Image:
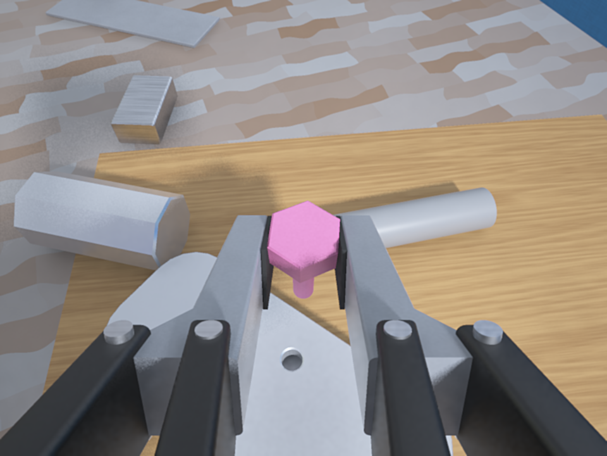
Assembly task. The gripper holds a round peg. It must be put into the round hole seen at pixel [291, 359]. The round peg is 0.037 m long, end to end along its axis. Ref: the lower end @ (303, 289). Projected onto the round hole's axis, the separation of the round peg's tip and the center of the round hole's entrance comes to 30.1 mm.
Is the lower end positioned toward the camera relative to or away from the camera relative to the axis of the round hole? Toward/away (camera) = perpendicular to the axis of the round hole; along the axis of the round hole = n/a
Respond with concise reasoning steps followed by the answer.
Lower end at (303, 289), round hole at (291, 359)
Gap along the axis ≈ 30.1 mm
Pushed straight in, it lands at (303, 324)
Its miss has a component of 34.1 px away from the camera
Scale that way ≈ 2.55 px/mm
Offset = 34.1 / 2.55 = 13.4 mm
Final answer: away
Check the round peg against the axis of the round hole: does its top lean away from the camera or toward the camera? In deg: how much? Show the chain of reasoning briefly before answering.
Lower end at (303, 289)
30 mm back along its center line: (303, 246)
If it were straight, that would be at (303, 240)
The difference has a component of 5.6 px toward the camera
At about 3.04 px/mm, that's 5.6 / 3.04 = 1.8 mm
Its top leans asin(1.8 / 30) = 3° that way, so its lower end points away from the camera
Final answer: toward, 3°
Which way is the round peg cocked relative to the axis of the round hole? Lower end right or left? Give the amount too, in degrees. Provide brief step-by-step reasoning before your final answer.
Lower end at (303, 289)
30 mm back along its center line: (303, 246)
If it were straight, that would be at (303, 240)
The difference has a component of 0.7 px right
At about 3.6 px/mm, that's 0.7 / 3.6 = 0.2 mm
Its top leans asin(0.2 / 30) = 0° that way
Final answer: 0°
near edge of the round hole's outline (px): (292, 370)
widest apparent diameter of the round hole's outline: 22 px
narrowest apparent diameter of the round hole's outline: 21 px
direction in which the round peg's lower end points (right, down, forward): [-0.01, 0.54, 0.84]
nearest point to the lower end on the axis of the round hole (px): (289, 328)
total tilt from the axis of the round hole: 4°
